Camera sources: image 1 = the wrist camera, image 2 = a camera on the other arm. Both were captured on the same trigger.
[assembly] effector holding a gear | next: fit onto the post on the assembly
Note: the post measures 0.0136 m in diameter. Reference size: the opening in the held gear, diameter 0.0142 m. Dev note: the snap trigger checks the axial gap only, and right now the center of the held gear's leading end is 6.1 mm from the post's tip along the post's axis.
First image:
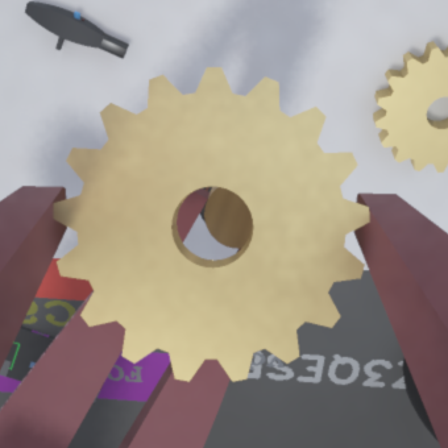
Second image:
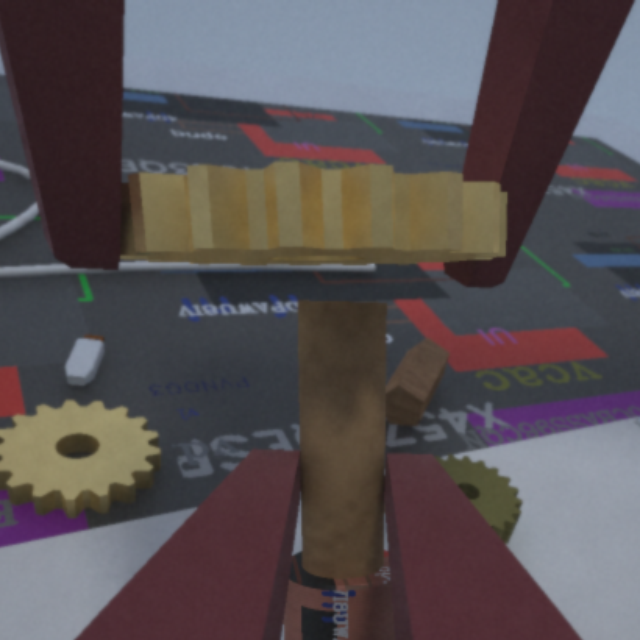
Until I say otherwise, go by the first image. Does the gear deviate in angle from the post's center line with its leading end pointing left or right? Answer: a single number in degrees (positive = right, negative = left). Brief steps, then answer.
Leading end at x=214, y=222
10 mm back along its center line: x=212, y=228
If it were straight, that would be at x=213, y=228
The difference has a component of 1.7 px left
At about 5.89 px/mm, that's 1.7 / 5.89 = 0.3 mm
Its tail end leans asin(0.3 / 10) = 2° that way, so its leading end points right
=> 2
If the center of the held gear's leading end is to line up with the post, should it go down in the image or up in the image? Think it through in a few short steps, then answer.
Leading end at x=214, y=222, post at x=238, y=214
Gap along the axis ≈ 6.1 mm
Pushed straight on, it lands at x=214, y=219
Its miss has a component of 4.4 px down in the image
Scale that way ≈ 5.04 px/mm
Offset = 4.4 / 5.04 = 0.9 mm
=> Up
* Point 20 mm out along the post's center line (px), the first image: x=242, y=226
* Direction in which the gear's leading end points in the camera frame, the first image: [-0.04, -0.05, 1.00]
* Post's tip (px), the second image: x=342, y=301
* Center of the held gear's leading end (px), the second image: x=316, y=258
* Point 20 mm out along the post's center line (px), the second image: x=342, y=161
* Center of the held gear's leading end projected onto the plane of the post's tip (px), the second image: x=317, y=301
